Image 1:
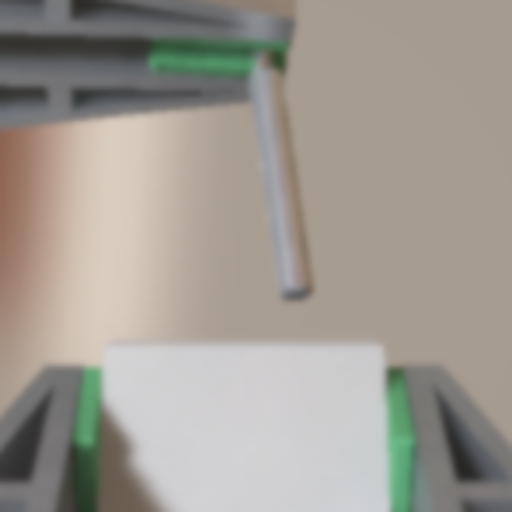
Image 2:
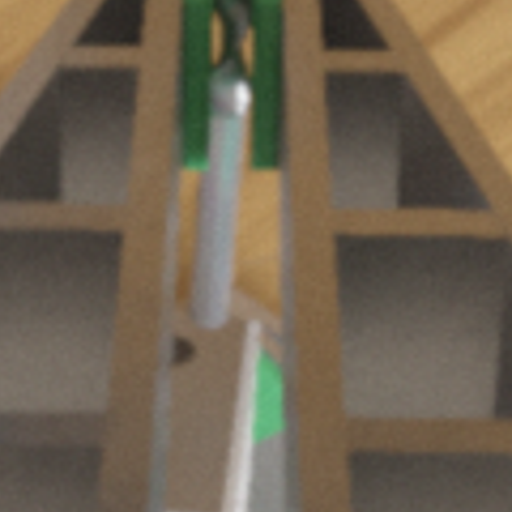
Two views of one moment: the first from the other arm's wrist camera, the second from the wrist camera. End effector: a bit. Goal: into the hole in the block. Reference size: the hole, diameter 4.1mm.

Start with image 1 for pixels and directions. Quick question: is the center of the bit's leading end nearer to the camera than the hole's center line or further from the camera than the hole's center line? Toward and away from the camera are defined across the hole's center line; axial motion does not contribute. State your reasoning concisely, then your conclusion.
Image 1: leading end at (296, 296), hole at (315, 364)
Image 2: leading end at (207, 315), hole at (174, 350)
Let g be the gap along the axis, d the offset away from image 1's camera, and s the offset to the right in image 1
s ≈ -1.9 mm
In image 1 it looks 7.0 mm out along the axis: 0.93 g - 0.36 d = 7.0
In image 2 it looks 2.9 mm across the axis (right is positive): -0.99 d + 0.13 s = 2.9
Solving: g = 6.3 mm, d = -3.2 mm
Answer: Nearer
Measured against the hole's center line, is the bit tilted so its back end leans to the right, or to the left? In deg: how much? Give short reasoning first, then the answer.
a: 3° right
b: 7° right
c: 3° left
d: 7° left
Leading end at (296, 296)
20 mm back along its center line: (271, 124)
If it were straight, that would be at (293, 126)
The difference has a component of 21.8 px to the left
At about 9.33 px/mm, that's 21.8 / 9.33 = 2.3 mm
Its back end leans asin(2.3 / 20) = 7° that way, so its leading end points to the right
Answer: d
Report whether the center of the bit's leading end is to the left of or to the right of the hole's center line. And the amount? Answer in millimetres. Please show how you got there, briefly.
Leading end at (296, 296), hole at (315, 364)
Gap along the axis ≈ 6.3 mm
Pushed straight in, it lands at (297, 353)
Its miss has a component of 18.4 px to the left
Scale that way ≈ 9.83 px/mm
Offset = 18.4 / 9.83 = 1.9 mm
Answer: Left, 1.9 mm
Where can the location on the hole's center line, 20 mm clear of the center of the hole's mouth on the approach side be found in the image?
(312, 191)
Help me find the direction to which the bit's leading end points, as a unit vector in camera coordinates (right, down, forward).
[0.12, 0.92, -0.38]
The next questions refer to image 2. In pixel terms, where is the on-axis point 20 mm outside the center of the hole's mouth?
(182, 179)
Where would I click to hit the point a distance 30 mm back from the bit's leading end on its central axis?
(228, 68)
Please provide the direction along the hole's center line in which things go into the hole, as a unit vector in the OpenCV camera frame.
[-0.05, 0.89, 0.46]
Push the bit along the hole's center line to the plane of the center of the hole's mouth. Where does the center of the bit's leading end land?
(205, 368)
